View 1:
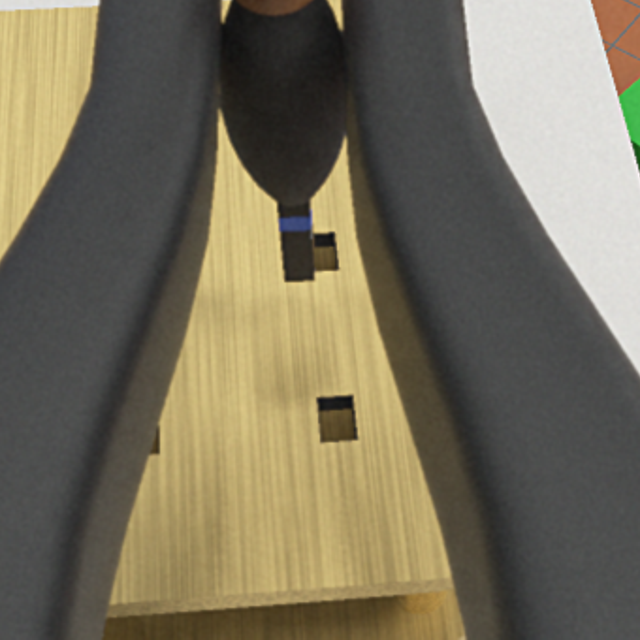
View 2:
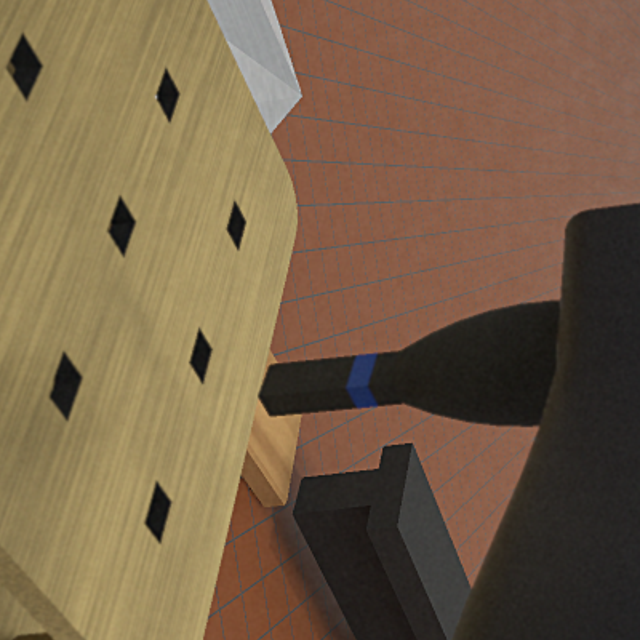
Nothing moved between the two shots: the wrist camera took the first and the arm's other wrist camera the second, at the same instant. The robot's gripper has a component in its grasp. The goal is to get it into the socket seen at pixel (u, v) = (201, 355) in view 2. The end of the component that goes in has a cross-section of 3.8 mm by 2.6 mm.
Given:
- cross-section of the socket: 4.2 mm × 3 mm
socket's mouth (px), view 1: [320, 251]
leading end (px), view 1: [299, 263]
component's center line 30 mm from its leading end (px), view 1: [280, 39]
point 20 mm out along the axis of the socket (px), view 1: [323, 106]
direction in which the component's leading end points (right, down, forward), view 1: [0.03, 0.67, 0.74]
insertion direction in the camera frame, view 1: [-0.02, 0.73, 0.69]
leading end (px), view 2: [268, 390]
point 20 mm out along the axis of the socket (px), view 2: [414, 329]
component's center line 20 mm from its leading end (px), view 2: [491, 368]
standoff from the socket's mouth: 8.7 mm
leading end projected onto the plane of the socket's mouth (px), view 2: [171, 402]
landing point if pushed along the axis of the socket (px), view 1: [298, 322]
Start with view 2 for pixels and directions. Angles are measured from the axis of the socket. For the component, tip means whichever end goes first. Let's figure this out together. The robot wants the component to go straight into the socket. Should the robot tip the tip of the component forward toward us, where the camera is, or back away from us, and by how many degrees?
Forward toward us, 5 degrees.
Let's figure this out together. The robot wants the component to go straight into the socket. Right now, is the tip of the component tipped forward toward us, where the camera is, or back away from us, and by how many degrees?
Back away from us, 5 degrees.
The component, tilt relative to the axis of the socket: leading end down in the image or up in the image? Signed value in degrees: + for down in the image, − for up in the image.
-1
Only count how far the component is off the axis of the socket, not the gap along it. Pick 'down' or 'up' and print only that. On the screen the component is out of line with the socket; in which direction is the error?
down
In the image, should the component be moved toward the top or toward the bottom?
Top
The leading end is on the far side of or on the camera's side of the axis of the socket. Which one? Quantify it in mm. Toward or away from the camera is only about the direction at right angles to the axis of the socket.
camera's side, 7.0 mm
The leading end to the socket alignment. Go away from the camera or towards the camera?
away
